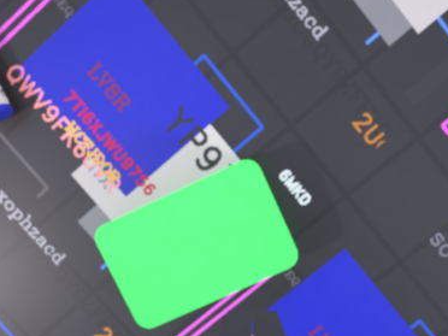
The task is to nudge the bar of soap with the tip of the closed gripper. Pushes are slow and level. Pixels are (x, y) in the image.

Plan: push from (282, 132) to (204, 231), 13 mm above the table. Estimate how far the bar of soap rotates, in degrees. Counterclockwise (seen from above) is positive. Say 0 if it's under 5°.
0
